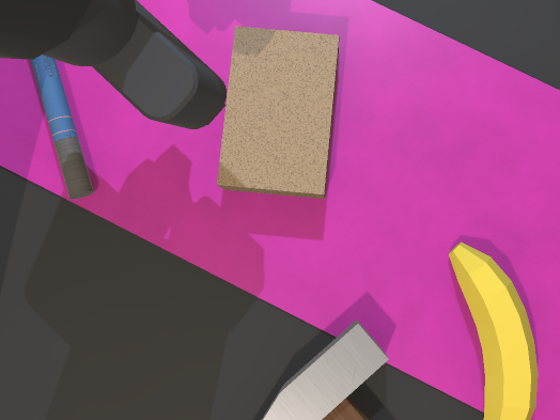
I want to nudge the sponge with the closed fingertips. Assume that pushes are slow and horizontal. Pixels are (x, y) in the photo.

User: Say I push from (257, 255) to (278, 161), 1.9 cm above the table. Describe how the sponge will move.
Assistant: It slides along with almost no turn.
